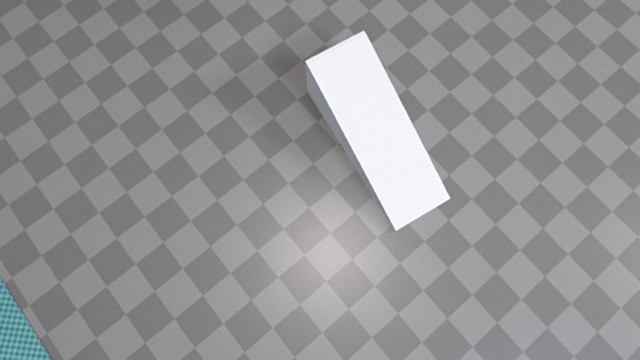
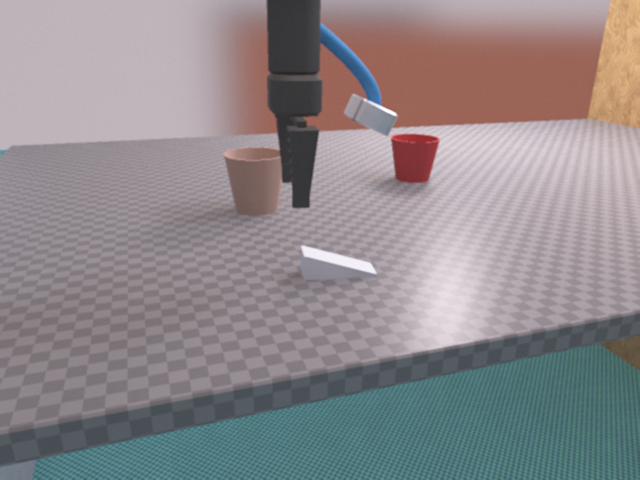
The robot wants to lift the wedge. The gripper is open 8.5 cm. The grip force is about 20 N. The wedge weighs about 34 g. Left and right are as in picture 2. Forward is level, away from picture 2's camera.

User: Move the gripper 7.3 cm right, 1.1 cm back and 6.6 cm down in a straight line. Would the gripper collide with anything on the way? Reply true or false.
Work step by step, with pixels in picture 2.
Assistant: Path of the gripper's tip: [294, 193] to [362, 256]
Height above the table: 9.4 cm to 2.8 cm
Nothing is in the way.
Answer: false
